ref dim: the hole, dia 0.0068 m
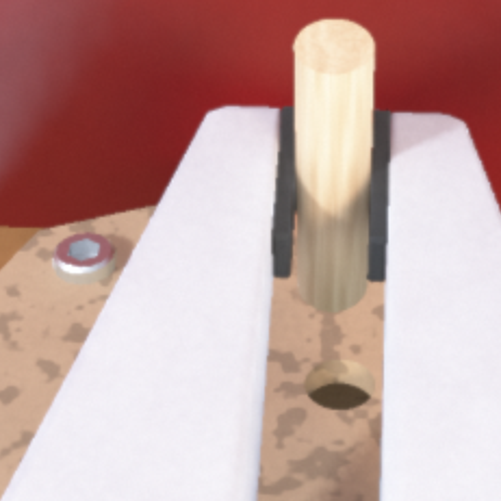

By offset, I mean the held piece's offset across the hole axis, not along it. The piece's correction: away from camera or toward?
Away from the camera.

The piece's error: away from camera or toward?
Toward the camera.

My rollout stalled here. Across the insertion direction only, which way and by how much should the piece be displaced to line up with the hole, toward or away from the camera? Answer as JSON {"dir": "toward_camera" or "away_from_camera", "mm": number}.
{"dir": "away_from_camera", "mm": 3.7}

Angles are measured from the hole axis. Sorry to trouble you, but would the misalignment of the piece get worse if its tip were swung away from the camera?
Yes

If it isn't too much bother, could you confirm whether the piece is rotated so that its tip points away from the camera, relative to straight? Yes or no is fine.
Yes

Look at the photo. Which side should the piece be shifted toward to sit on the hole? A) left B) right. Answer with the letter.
B

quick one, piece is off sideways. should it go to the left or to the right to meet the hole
to the right
